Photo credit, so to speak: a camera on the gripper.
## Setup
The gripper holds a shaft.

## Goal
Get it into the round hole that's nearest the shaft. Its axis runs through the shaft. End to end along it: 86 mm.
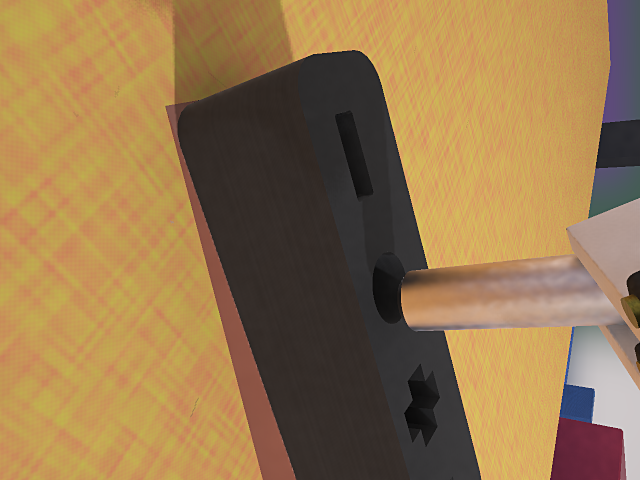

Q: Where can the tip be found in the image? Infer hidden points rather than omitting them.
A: (407, 301)
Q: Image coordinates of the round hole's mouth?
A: (391, 287)
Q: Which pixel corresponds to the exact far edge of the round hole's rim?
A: (407, 287)
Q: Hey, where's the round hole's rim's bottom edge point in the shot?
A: (393, 324)
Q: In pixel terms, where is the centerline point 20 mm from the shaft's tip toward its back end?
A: (482, 296)
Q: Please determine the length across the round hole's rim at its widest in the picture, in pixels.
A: 72
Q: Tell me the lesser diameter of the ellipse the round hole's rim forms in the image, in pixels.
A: 35
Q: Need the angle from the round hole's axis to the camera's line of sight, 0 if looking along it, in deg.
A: 61
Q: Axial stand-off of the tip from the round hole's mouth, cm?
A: 0.66 cm
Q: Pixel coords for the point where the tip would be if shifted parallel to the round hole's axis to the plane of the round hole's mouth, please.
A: (385, 302)
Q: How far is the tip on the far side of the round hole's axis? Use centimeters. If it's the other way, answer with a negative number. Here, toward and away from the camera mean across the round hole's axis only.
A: -0.36
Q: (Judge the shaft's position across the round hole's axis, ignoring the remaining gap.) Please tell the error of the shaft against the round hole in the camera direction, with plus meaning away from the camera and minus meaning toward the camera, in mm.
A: -3.6 mm
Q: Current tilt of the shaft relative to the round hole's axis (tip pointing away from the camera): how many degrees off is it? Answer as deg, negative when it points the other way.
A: -2
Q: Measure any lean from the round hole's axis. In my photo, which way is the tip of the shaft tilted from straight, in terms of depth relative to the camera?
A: Toward the camera
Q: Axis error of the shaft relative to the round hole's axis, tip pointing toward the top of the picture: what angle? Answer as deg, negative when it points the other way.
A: -2
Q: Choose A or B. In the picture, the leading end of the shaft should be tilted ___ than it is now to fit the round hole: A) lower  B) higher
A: B
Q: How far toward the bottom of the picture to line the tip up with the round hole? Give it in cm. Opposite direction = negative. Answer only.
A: -0.39
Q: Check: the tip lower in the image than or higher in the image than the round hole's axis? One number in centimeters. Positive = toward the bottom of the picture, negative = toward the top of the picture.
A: +0.39
